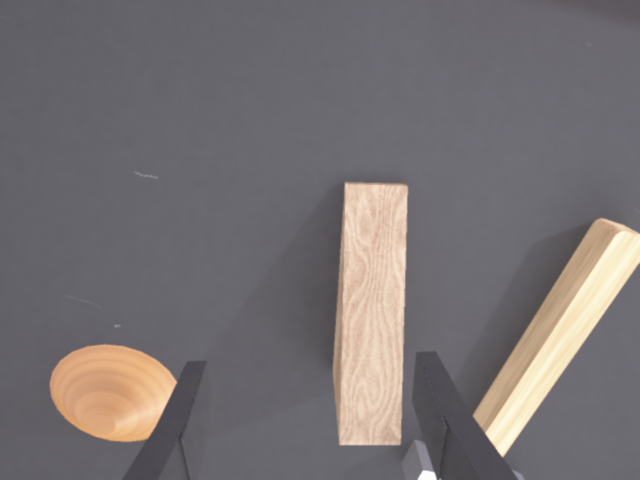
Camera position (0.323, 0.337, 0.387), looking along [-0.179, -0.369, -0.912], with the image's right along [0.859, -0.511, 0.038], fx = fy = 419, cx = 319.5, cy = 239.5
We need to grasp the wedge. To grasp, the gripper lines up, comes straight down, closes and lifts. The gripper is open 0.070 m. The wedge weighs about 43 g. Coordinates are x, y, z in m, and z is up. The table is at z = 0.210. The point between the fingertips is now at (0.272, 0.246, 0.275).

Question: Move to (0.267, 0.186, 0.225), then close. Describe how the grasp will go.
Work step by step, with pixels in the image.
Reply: Open fingertips: (295, 396) and (432, 390)
Their height above the table: 0.015 m
Way in: clear.
The fingers overlap it by 0.031 m from their tips.
Width at the pads: 0.026 m
Once gripped, the pads press on it head-on.
Weight: about 43 g
Center of mass: (367, 333), 0.035 m horizontally from the middle of where it's gripped
The pads can hold that.
Answer: It's held firmly, and lifts cleanly.

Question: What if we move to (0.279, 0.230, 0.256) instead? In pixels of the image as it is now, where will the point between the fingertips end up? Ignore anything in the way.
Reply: (347, 367)
